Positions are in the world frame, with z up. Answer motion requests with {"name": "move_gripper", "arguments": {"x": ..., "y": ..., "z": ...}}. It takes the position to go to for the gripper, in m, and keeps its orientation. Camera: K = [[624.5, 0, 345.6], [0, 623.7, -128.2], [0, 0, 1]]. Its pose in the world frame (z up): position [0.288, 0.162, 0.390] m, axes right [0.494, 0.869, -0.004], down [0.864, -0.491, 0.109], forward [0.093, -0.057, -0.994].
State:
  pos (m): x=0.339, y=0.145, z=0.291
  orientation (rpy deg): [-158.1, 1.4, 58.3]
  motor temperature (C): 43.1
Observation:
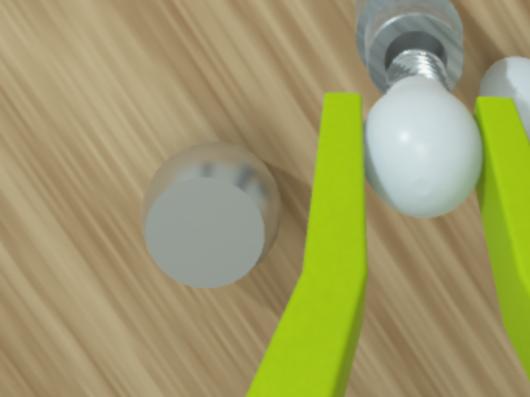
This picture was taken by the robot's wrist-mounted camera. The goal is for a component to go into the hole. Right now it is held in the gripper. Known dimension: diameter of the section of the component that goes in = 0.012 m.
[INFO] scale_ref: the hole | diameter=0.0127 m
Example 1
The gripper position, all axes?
x=0.339, y=0.145, z=0.291
